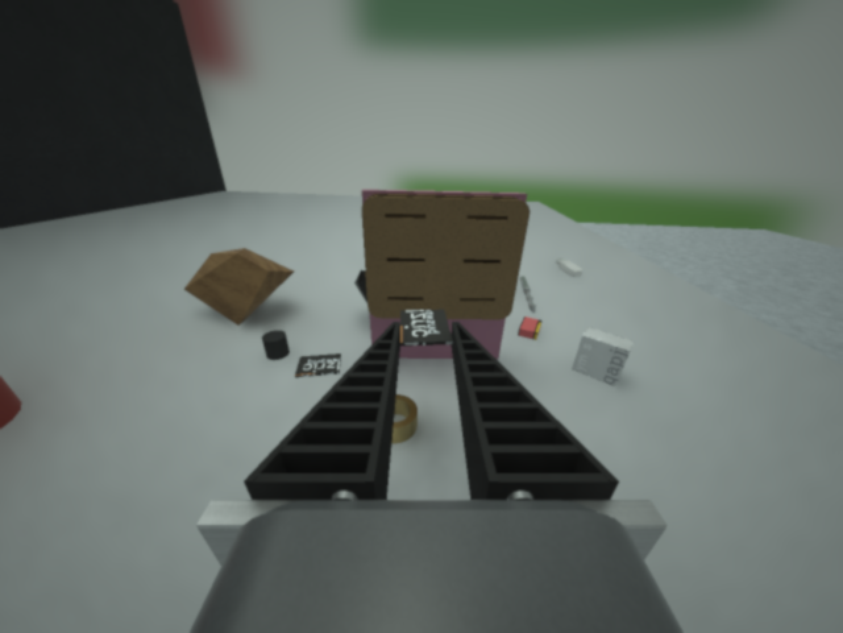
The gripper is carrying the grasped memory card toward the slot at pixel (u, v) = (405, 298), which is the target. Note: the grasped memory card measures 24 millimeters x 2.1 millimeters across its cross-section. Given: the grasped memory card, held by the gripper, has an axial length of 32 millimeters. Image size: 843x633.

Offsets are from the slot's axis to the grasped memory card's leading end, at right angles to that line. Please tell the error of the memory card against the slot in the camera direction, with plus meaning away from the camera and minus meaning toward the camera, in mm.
-11 mm

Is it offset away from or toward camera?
Toward

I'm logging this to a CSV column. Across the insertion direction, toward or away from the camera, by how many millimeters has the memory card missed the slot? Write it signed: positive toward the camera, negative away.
11

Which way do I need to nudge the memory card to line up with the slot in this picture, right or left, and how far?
Left, 10 mm
